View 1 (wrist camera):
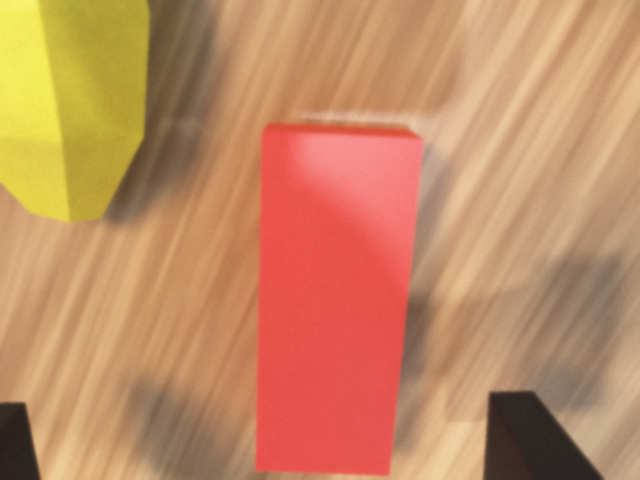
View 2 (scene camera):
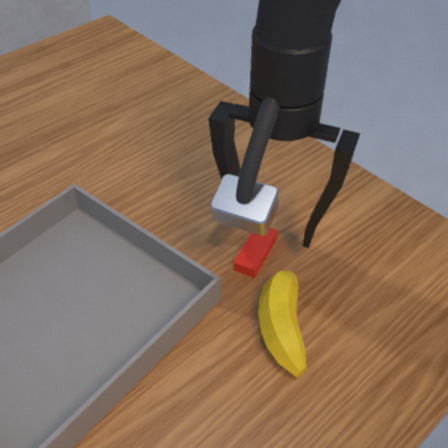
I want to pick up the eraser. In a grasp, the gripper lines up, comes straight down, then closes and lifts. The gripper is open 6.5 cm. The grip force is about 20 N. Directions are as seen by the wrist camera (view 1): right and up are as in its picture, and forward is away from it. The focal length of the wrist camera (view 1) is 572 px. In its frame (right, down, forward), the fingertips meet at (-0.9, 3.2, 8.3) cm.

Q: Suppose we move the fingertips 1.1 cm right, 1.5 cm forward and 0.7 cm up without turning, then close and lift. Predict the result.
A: It's held firmly, and lifts cleanly.
